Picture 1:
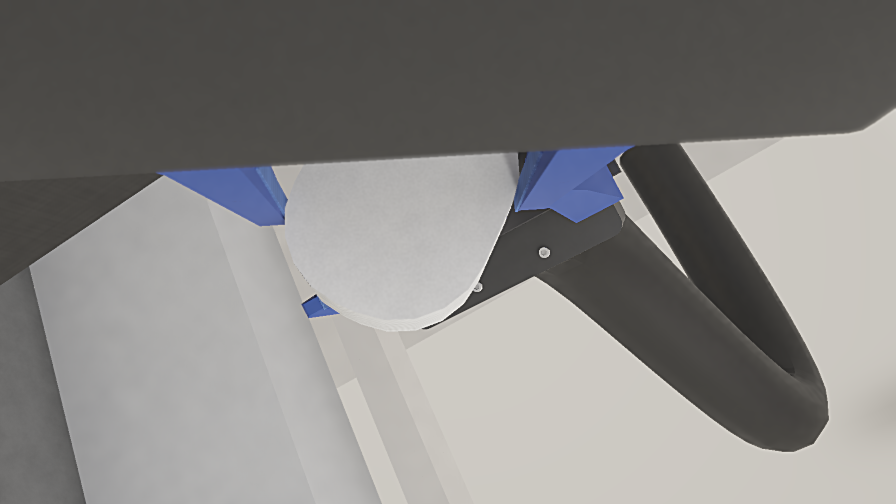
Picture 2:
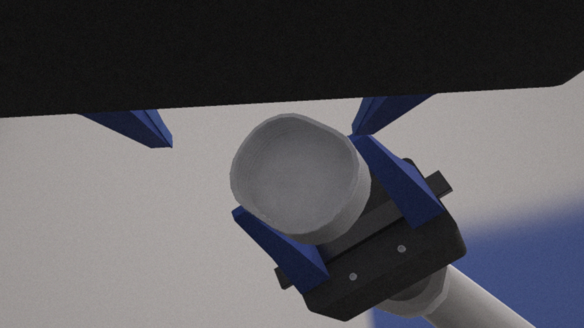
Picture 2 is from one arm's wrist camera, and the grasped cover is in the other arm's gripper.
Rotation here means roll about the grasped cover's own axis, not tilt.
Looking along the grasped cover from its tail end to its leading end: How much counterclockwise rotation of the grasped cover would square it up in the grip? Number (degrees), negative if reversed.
29
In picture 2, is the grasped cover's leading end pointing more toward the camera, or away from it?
Toward
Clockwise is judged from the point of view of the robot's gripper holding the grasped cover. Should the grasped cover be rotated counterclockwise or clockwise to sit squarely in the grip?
Counterclockwise
